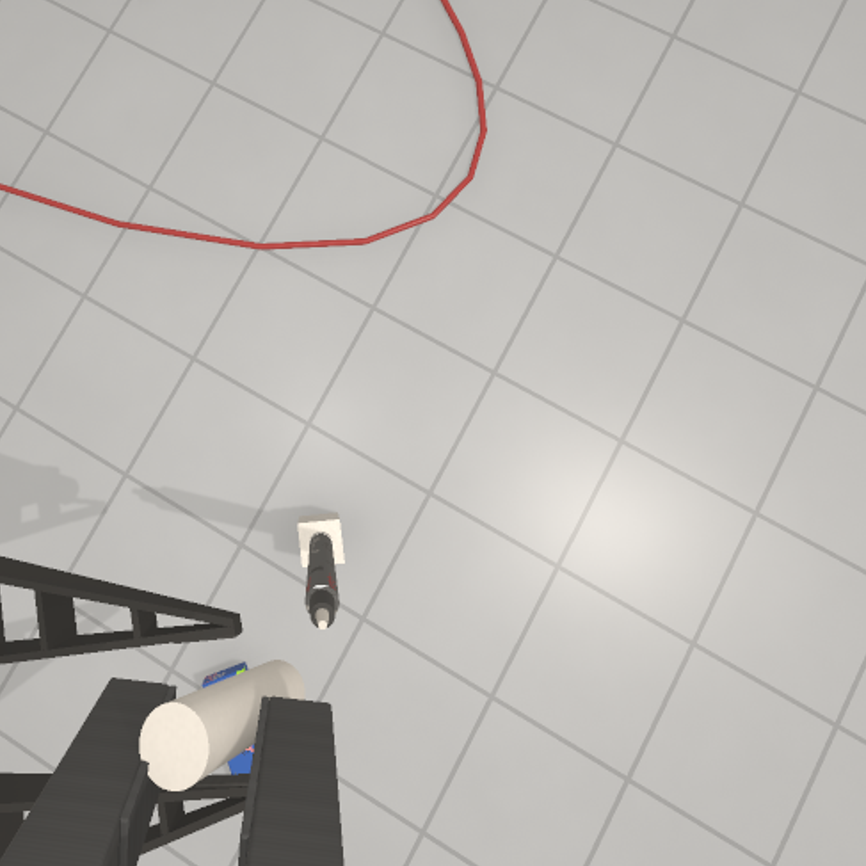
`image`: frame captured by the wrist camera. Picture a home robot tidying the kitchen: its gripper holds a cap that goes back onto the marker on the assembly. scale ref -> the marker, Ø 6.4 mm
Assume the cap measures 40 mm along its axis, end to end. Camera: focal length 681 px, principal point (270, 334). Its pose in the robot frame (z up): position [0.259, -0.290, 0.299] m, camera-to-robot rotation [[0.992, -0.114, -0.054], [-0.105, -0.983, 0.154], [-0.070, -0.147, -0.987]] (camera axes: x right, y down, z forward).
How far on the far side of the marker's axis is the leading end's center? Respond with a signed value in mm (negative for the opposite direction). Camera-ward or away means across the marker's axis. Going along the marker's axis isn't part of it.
4.5
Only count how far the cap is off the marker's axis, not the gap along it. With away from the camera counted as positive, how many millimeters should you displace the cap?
-4.5 mm
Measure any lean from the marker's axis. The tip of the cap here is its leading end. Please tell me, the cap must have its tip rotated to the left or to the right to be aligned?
To the left.
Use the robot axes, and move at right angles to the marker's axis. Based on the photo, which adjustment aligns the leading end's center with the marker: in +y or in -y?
+y
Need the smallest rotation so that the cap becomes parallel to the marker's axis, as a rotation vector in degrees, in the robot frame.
[11, 16, 0]
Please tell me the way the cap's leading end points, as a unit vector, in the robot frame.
[0.27, -0.18, -0.95]
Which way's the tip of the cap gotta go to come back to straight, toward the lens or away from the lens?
Toward
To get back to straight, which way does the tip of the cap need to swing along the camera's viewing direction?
Toward the camera
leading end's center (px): (279, 690)
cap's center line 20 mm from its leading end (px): (234, 713)
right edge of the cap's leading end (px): (305, 695)
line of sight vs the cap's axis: 22°
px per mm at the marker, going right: 4.6
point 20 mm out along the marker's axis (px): (323, 653)
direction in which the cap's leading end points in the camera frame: [0.35, 0.29, 0.89]
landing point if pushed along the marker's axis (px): (286, 643)
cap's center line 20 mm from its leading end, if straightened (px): (271, 738)
